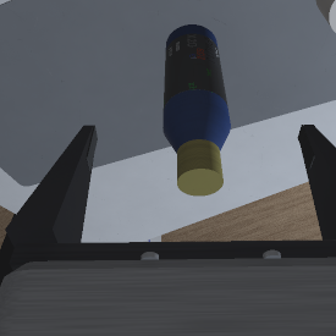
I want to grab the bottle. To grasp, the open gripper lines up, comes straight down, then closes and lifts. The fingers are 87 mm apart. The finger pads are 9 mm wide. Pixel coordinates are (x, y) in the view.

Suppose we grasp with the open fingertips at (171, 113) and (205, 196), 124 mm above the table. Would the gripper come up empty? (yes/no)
no
